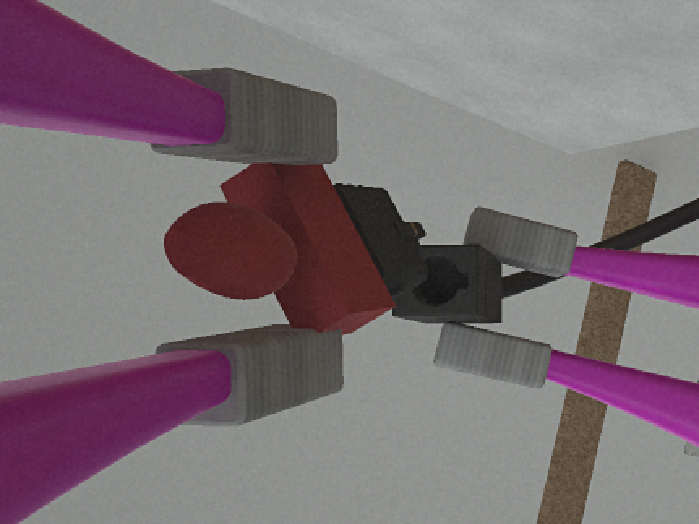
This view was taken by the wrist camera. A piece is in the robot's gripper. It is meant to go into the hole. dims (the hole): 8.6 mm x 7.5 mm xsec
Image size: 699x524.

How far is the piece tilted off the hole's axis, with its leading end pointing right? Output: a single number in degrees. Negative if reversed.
11
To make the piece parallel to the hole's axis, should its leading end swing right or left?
left
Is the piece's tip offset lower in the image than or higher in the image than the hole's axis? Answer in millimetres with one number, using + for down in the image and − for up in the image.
-3.0
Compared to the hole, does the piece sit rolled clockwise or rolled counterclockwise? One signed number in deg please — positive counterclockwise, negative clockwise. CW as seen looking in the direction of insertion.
28
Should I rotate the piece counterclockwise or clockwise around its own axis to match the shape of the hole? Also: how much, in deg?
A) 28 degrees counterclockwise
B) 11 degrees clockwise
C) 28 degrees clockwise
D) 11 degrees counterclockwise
C
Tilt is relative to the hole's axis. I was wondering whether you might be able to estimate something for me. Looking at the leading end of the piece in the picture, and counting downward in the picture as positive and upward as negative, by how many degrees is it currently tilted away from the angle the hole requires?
-8°
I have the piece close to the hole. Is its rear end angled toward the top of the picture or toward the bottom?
Bottom
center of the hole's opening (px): (435, 280)
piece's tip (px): (400, 245)
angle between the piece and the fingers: 0 degrees
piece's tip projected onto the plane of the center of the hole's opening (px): (429, 260)
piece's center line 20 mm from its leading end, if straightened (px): (353, 221)
